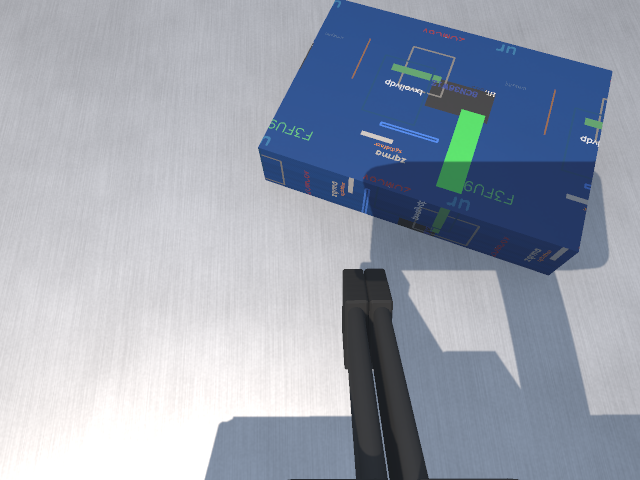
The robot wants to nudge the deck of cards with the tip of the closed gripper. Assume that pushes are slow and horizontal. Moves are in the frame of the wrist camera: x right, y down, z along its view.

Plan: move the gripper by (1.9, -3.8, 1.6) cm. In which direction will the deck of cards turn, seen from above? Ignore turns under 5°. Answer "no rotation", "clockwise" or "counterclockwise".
no rotation
